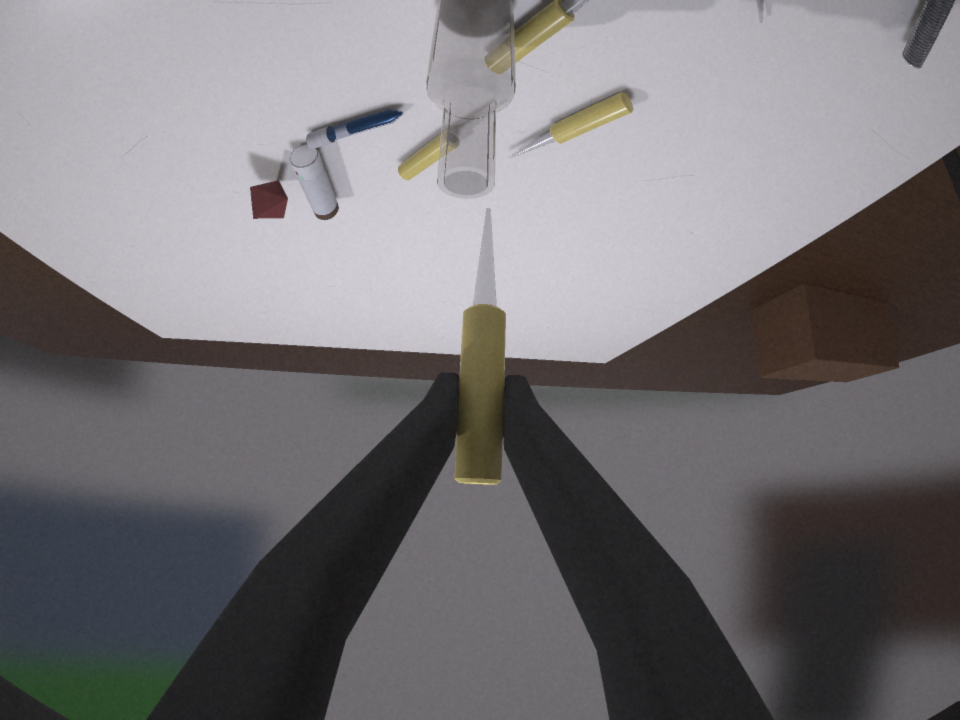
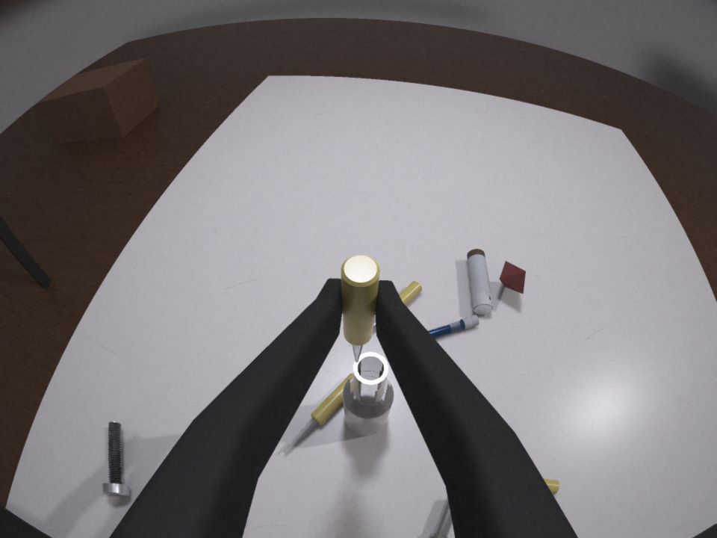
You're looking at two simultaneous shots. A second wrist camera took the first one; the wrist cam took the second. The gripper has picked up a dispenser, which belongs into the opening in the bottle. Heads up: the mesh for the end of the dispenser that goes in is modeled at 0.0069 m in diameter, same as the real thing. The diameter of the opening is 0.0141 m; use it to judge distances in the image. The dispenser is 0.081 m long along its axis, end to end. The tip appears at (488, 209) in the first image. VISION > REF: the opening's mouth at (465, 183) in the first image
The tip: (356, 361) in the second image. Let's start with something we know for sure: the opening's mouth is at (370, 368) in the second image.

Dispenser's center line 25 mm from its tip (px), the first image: (485, 281)
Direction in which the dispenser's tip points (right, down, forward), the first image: [0.04, -0.96, 0.29]
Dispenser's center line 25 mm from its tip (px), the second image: (357, 342)
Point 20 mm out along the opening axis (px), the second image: (372, 352)
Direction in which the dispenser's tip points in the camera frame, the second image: [-0.02, 0.57, 0.82]
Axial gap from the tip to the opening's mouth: 10.0 mm
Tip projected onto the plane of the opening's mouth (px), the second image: (356, 369)
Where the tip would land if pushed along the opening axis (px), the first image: (489, 182)

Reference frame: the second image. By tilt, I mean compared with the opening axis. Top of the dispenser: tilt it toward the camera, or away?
Away

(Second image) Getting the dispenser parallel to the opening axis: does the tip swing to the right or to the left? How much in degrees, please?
1° right

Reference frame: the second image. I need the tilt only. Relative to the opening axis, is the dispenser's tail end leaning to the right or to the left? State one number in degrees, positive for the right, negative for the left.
1

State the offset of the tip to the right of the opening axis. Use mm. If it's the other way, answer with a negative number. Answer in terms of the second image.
-7.3
